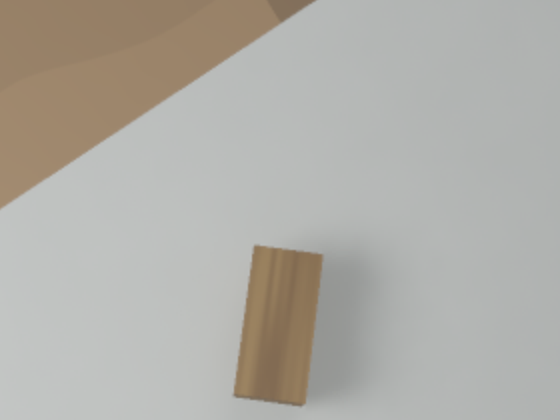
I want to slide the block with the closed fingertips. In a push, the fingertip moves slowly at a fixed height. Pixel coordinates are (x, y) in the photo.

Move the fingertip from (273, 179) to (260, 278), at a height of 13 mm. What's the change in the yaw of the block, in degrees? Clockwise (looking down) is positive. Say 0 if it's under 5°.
-10
